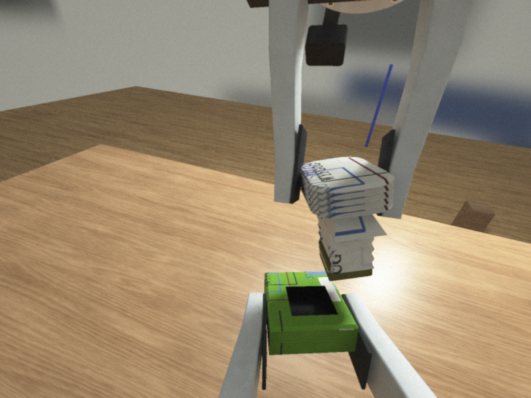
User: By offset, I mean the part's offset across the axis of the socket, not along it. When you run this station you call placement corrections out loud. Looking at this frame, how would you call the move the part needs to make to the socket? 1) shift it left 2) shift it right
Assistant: 1
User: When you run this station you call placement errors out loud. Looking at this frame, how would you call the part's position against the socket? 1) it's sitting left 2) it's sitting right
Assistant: 2
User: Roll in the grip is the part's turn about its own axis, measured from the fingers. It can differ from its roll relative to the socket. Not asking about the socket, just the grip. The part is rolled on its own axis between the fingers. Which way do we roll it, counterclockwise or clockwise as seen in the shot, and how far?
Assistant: Clockwise, 17.2°
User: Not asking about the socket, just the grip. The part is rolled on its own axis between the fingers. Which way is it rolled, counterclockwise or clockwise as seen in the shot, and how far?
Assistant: Counterclockwise, 17.2°
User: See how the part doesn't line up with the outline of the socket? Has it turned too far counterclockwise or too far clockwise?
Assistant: clockwise
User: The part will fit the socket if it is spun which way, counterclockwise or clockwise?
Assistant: counterclockwise
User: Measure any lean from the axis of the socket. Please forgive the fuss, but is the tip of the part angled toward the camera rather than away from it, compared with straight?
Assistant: No
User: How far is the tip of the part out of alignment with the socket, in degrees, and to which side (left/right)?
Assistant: 8.2 degrees, right
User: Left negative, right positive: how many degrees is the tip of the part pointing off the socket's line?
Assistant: 8.2°
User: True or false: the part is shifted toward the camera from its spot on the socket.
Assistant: False
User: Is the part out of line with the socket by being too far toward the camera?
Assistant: No
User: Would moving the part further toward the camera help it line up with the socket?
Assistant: Yes
